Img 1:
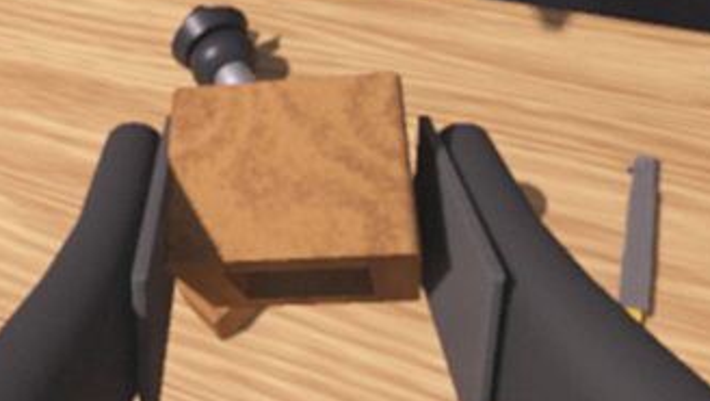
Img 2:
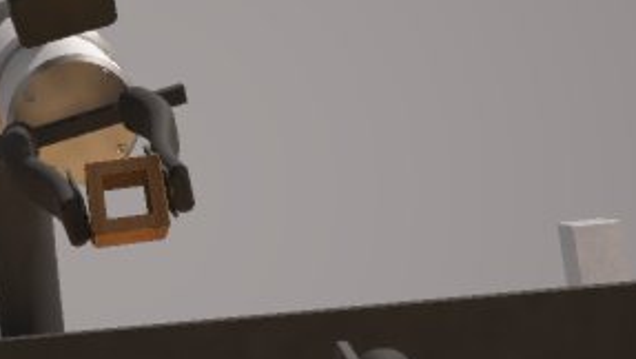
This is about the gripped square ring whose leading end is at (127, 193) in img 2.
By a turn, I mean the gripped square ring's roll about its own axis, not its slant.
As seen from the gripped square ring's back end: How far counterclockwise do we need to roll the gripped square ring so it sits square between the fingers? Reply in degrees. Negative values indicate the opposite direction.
-11
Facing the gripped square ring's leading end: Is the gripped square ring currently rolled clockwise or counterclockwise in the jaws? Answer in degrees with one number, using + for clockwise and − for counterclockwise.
11
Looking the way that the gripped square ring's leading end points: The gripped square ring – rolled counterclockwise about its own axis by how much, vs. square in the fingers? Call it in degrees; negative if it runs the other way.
11
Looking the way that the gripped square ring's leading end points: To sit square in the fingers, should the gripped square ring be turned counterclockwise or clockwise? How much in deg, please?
11° clockwise
